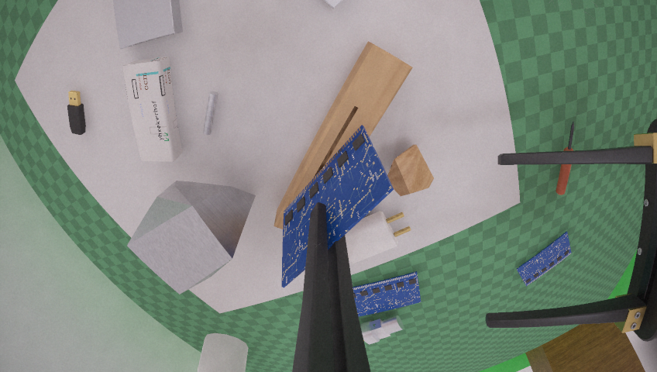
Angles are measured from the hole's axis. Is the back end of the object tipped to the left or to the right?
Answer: right
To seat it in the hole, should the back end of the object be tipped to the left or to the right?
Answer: left
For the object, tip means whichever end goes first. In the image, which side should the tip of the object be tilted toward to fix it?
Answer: Right
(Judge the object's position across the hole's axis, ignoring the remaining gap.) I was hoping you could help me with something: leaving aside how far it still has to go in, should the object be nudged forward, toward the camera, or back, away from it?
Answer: forward
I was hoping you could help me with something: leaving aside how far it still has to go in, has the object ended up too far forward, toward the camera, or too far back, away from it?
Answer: back
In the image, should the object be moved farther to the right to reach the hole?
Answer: Yes
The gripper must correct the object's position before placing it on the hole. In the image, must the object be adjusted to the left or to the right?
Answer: To the right
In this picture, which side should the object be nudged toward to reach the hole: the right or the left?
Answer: It should be nudged toward the right.
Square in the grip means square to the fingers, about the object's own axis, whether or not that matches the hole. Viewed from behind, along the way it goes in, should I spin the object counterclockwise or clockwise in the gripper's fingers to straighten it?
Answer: counterclockwise
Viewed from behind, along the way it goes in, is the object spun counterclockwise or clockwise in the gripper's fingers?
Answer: clockwise
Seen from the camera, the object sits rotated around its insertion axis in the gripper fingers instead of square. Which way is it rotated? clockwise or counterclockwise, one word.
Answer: clockwise
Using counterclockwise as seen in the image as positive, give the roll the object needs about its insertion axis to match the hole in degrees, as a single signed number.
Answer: 12.0
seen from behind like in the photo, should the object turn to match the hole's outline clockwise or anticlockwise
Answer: anticlockwise
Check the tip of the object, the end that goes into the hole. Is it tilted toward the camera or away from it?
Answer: Toward the camera
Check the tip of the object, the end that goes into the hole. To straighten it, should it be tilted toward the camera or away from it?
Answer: Away from it
